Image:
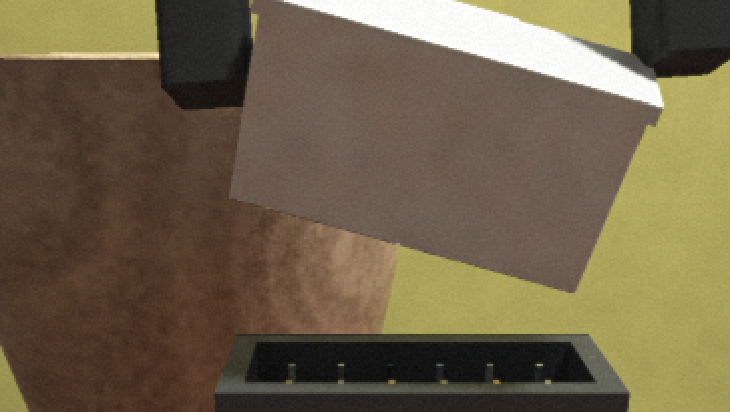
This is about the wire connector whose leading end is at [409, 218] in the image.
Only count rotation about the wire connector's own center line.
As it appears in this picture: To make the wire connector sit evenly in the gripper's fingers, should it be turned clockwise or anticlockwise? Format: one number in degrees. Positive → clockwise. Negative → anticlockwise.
-10
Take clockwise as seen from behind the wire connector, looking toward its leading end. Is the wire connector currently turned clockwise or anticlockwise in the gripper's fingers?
Clockwise
